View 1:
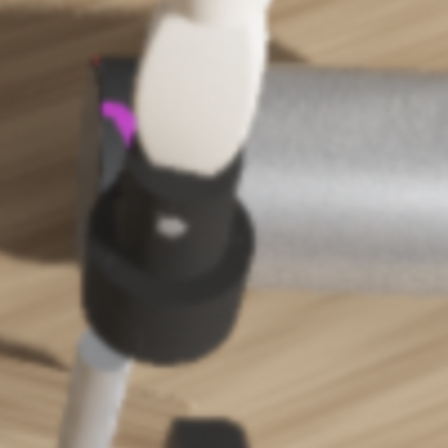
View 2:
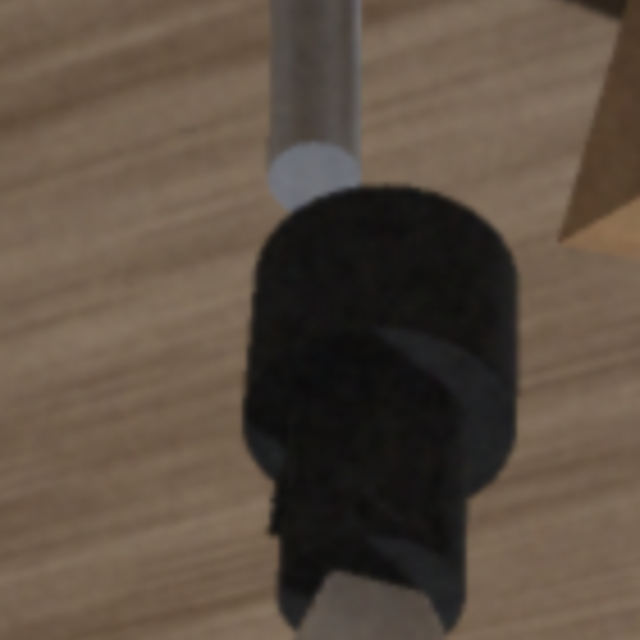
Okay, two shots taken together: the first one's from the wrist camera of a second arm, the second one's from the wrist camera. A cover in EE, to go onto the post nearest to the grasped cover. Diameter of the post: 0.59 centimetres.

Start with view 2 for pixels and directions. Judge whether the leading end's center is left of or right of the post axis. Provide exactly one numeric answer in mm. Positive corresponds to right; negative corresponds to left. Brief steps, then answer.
Leading end at (386, 284), post at (314, 180)
Gap along the axis ≈ 9.1 mm
Pushed straight on, it lands at (384, 180)
Its miss has a component of 69.4 px right
Scale that way ≈ 15.95 px/mm
Offset = 69.4 / 15.95 = 4.4 mm
Final answer: 4.4

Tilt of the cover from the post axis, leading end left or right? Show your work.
Leading end at (386, 284)
20 mm back along its center line: (373, 535)
If it were straight, that would be at (390, 535)
The difference has a component of 17.2 px left
At about 17.63 px/mm, that's 17.2 / 17.63 = 1.0 mm
Its rear end leans asin(1.0 / 20) = 3° that way, so its leading end points right
Final answer: Right

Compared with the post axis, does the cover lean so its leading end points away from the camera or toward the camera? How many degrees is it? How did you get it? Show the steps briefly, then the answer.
If it were straight, the cover would be seen about 44° from end-on
It's seen about 44° from end-on
Its rear end leans 44 - 44 = 0°
Final answer: 0°
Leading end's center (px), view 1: (159, 299)
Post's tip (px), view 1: (105, 347)
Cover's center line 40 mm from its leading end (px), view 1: (204, 44)
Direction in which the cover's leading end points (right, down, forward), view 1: [0.04, 0.56, 0.83]
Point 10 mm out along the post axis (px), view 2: (314, 294)
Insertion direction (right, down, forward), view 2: [0.00, -0.85, 0.52]
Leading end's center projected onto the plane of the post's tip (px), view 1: (147, 345)

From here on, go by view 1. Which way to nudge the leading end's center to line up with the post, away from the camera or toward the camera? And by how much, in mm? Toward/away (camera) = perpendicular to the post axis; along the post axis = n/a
Toward, 1.4 mm

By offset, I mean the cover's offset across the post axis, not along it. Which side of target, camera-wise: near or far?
Far.
